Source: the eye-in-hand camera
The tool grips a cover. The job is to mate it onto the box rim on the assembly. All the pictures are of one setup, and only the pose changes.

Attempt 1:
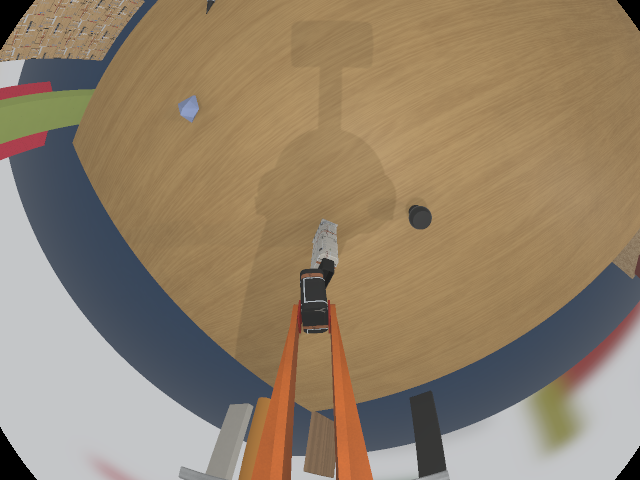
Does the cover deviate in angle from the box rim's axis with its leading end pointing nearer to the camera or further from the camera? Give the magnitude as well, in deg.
8° nearer
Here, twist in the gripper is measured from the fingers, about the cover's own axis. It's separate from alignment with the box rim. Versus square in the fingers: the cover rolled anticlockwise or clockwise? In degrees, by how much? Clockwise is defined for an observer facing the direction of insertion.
0°
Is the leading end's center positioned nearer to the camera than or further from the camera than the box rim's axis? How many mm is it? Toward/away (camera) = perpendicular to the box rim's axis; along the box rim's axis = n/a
2.0 mm nearer
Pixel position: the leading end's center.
(312, 282)
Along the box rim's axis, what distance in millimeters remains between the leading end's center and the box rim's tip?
6.2 mm

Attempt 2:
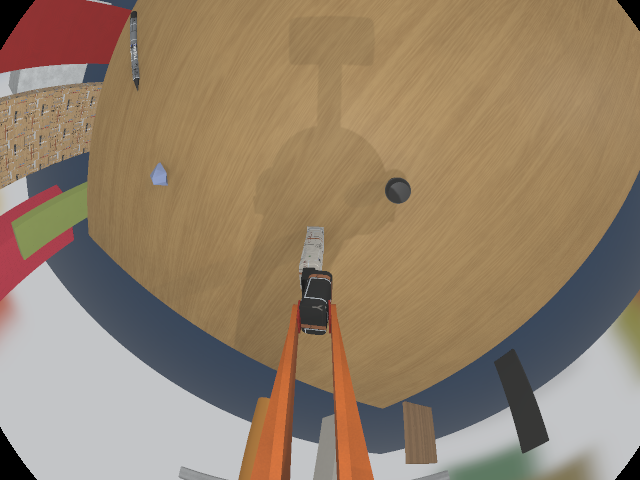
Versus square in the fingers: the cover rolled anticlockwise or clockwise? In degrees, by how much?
0°
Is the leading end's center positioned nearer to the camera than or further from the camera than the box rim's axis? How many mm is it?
5.8 mm nearer
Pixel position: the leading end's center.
(321, 286)
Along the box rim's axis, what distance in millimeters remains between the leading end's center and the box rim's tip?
1.0 mm

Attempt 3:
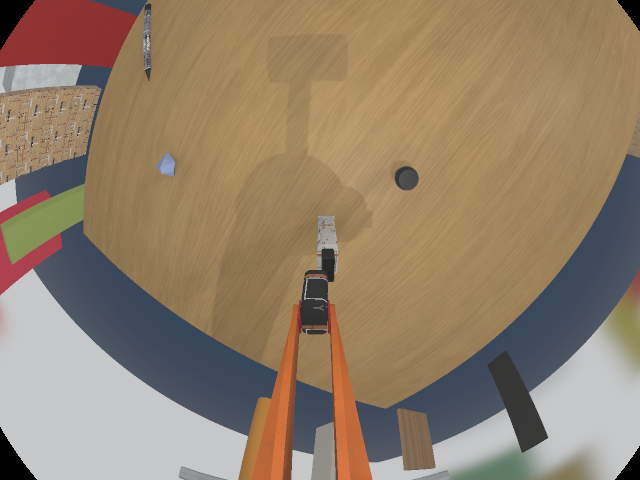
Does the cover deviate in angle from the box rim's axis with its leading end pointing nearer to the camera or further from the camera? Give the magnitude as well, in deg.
4° nearer
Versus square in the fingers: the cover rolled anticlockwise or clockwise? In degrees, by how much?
0°
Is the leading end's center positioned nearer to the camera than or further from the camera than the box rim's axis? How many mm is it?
6.7 mm further
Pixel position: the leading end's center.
(316, 285)
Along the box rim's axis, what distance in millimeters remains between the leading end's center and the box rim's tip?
10.8 mm

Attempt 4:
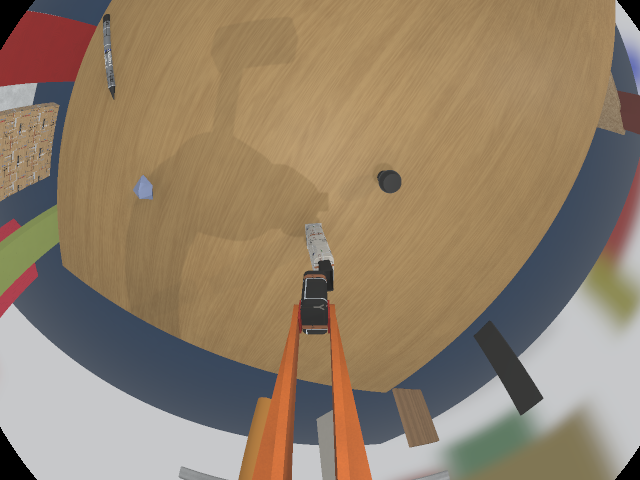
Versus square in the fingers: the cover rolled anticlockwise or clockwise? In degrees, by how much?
0°
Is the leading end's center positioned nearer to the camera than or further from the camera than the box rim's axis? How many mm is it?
7.5 mm nearer
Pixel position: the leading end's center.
(315, 286)
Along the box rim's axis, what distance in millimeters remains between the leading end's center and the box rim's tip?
11.3 mm
